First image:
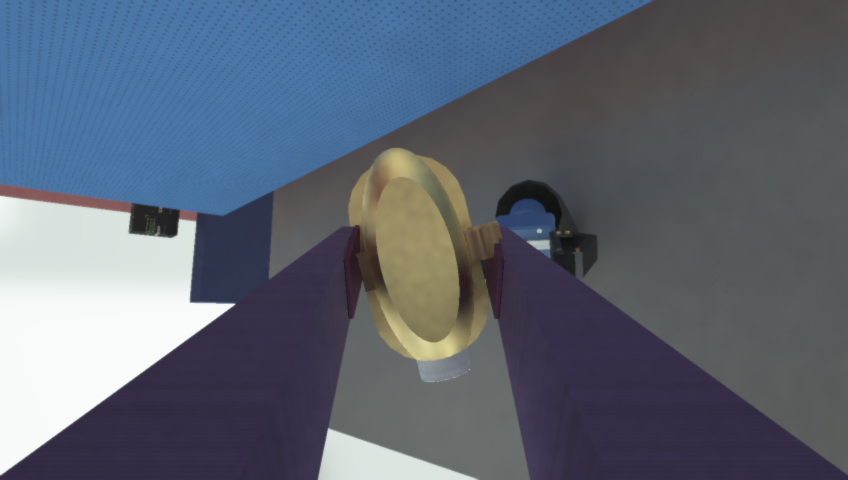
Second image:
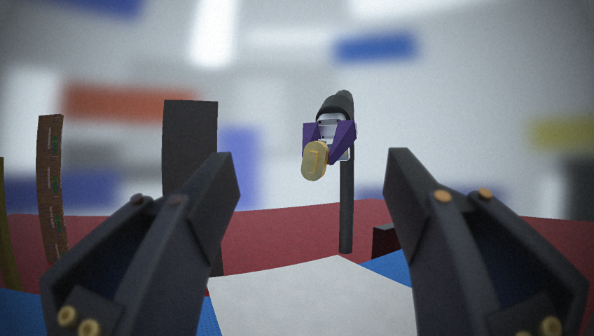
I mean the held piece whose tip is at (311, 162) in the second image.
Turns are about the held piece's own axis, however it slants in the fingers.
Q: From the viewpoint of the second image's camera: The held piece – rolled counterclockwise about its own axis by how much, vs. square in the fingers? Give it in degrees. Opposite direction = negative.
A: -13.9
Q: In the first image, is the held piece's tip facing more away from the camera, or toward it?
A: away
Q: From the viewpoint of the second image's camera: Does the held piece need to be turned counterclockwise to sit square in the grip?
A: yes
